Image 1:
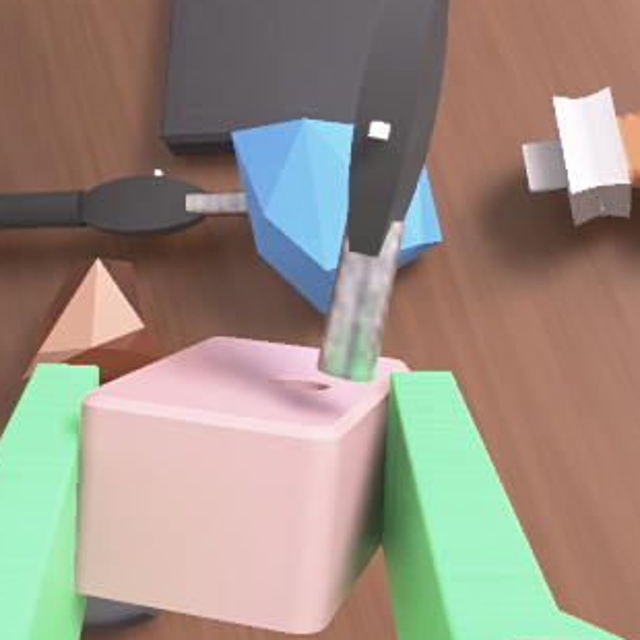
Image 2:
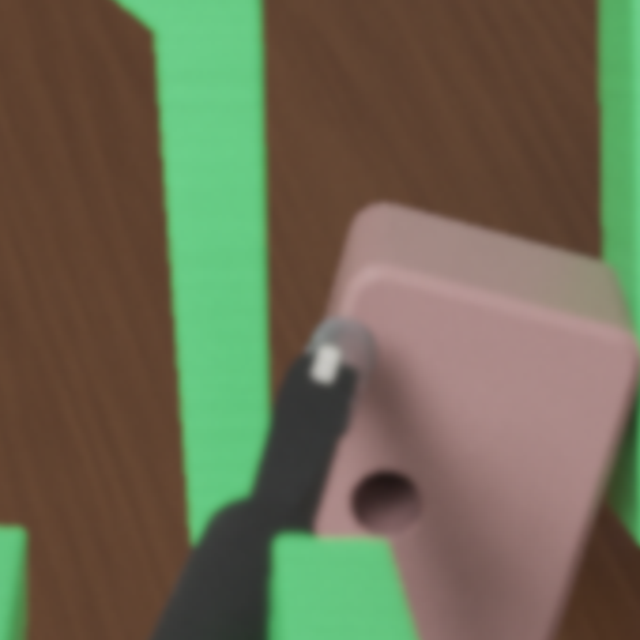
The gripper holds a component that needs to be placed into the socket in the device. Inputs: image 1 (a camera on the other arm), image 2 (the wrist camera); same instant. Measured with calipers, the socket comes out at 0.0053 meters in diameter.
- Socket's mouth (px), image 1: [300, 383]
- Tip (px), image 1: [344, 374]
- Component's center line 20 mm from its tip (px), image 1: [393, 133]
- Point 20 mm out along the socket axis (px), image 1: [319, 163]
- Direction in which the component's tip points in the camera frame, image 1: [-0.20, 0.98, 0.00]
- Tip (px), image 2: [344, 347]
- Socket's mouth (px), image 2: [386, 504]
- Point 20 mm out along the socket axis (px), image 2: [382, 626]
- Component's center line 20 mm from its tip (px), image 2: [300, 455]
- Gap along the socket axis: 3.5 mm
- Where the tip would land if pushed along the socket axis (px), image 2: [346, 330]
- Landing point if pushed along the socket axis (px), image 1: [340, 418]
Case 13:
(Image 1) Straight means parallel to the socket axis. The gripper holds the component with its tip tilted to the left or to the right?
The tip is tilted to the left.
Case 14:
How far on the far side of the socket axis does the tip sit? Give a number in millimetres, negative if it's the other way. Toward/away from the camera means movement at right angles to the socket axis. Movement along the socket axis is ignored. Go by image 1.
-13.2
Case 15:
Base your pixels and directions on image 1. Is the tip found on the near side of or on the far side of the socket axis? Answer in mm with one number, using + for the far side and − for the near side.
-13.2
